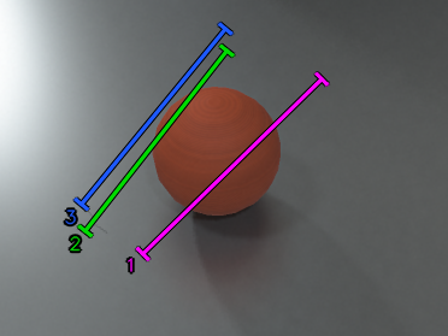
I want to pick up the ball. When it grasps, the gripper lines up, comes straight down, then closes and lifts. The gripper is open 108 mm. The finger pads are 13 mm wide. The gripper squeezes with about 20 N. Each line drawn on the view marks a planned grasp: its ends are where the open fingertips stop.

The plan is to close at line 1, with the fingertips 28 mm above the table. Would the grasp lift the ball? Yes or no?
Yes
